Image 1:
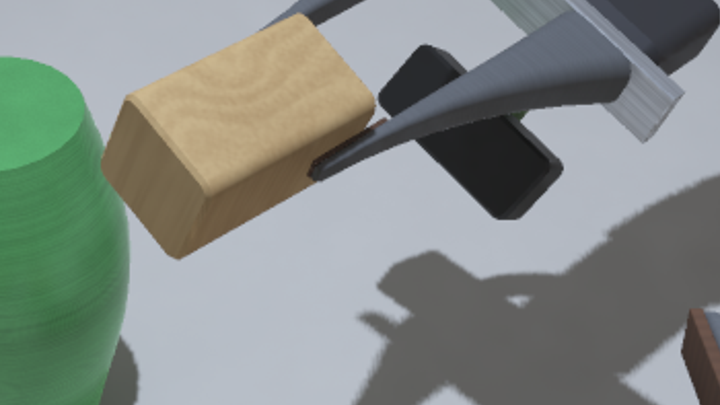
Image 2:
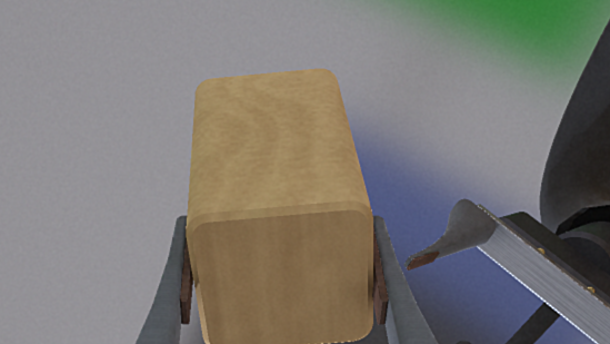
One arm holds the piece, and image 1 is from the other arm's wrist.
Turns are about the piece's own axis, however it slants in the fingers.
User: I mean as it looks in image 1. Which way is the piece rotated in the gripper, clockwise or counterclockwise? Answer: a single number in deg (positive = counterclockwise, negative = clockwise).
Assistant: -5
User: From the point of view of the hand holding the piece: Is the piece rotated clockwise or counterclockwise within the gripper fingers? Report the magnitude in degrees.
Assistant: counterclockwise, 5°
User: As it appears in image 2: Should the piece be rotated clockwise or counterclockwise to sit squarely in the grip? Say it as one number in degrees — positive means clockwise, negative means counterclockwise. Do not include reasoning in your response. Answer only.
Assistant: 5
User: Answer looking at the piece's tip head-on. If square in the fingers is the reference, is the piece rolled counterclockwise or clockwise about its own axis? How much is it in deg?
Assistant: clockwise, 5°
